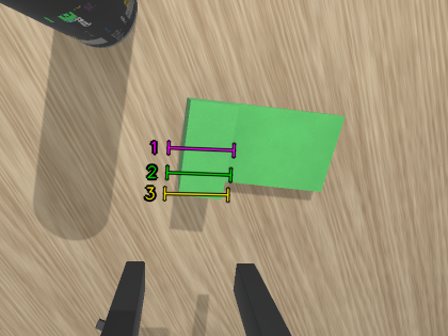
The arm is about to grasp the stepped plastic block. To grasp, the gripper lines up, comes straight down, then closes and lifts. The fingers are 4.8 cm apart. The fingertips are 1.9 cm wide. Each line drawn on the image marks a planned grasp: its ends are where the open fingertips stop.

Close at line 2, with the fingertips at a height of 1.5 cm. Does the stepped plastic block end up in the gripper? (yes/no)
yes
